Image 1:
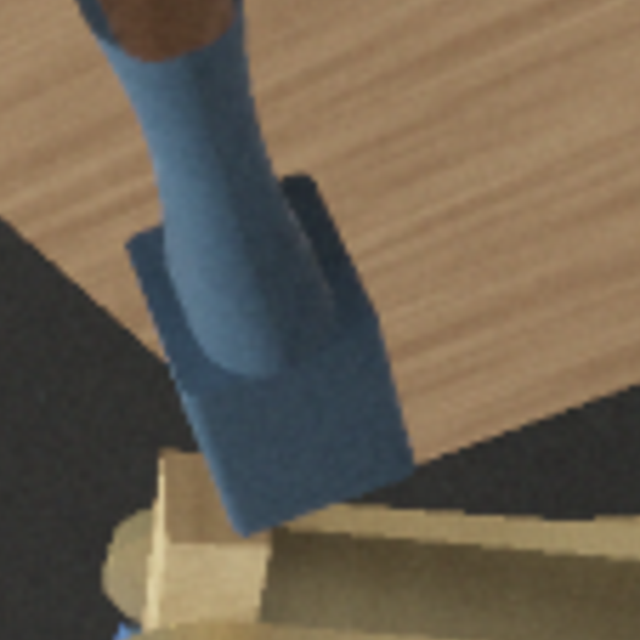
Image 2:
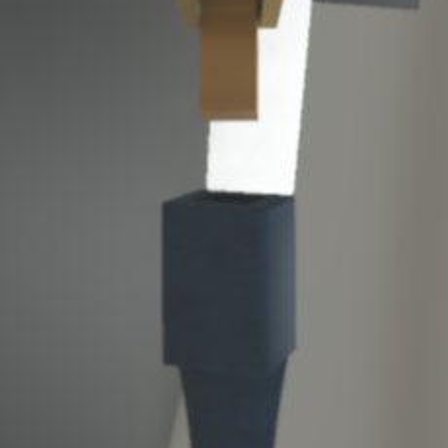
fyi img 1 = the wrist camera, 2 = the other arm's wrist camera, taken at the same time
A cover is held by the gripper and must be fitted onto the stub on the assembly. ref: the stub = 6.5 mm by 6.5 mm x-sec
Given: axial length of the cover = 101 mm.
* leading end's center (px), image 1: (295, 428)
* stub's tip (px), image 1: (215, 498)
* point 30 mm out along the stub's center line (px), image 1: (251, 243)
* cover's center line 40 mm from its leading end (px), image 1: (173, 42)
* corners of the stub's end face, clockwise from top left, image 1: (162, 451), (263, 453), (269, 546), (166, 544)
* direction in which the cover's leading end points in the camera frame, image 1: [0.27, 0.64, 0.72]
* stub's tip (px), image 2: (229, 116)
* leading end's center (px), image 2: (229, 198)
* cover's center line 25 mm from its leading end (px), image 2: (231, 428)
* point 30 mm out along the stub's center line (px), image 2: (229, 390)
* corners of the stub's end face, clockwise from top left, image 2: (198, 111), (257, 111), (259, 121), (204, 121)
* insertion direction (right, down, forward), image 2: [0.02, -0.97, 0.24]
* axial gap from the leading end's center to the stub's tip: 9.7 mm
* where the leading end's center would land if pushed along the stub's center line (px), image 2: (229, 109)
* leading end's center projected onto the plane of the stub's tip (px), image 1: (281, 503)
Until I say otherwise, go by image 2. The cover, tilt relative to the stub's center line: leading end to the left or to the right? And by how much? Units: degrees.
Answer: left, 0.5°
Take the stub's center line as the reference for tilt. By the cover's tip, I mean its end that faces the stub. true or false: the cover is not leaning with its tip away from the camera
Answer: true
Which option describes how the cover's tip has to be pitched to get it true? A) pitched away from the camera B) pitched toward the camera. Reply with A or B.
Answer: A
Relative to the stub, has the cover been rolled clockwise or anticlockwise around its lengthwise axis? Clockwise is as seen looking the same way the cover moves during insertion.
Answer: anticlockwise
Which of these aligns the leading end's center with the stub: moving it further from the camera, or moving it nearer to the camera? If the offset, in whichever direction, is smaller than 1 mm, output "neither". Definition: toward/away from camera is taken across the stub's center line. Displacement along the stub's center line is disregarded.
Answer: further
